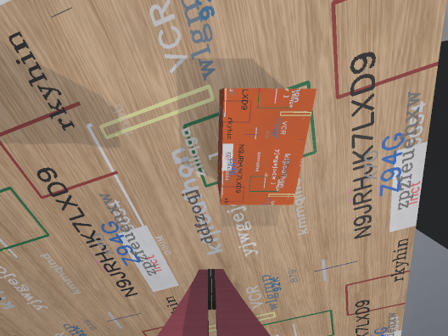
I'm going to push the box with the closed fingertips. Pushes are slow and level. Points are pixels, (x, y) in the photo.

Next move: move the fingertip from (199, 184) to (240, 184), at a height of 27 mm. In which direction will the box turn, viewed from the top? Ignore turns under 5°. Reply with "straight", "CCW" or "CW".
CCW
